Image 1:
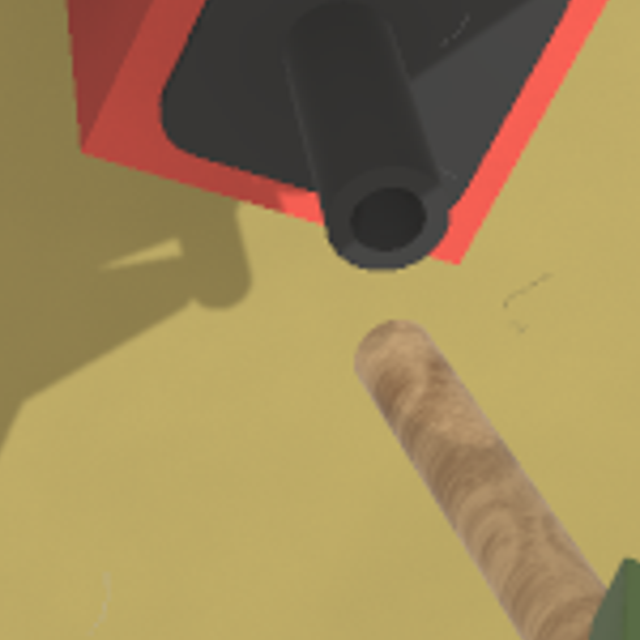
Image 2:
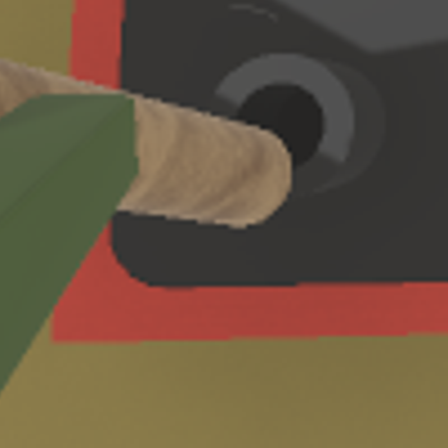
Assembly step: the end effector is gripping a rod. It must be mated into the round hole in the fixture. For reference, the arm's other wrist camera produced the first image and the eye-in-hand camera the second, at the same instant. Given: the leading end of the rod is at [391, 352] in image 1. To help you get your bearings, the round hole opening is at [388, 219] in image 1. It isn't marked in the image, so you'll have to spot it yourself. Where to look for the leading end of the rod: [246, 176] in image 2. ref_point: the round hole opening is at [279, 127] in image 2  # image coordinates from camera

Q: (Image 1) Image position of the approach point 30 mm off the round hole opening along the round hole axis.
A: [440, 398]
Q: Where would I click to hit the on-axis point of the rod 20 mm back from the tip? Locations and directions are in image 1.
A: [462, 460]
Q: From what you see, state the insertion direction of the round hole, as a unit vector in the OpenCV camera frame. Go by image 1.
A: [-0.25, -0.52, 0.81]
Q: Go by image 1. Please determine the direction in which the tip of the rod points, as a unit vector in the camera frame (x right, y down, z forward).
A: [-0.41, -0.40, 0.82]
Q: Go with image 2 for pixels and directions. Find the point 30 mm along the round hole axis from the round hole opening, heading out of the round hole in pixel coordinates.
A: [232, 129]
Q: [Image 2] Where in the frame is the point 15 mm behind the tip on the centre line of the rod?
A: [183, 163]
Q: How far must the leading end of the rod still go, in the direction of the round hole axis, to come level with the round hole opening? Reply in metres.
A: 0.0239 m
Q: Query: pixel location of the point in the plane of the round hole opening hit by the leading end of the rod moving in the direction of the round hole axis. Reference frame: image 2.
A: [282, 169]
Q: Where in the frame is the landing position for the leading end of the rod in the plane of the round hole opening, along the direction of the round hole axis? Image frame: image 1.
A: [354, 213]
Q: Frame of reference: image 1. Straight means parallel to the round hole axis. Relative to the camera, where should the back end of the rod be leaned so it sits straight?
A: Away from the camera
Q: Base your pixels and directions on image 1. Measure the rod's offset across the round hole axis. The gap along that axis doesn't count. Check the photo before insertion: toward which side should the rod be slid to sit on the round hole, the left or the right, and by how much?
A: The right, 3.3 mm
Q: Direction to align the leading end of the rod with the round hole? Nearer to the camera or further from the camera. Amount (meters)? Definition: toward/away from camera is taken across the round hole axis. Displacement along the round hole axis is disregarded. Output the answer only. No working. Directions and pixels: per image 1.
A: 0.0020 m further
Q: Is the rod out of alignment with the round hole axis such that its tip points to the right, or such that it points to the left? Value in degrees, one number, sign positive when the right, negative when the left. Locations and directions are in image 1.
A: -10
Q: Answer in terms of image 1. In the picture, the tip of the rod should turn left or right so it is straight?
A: right
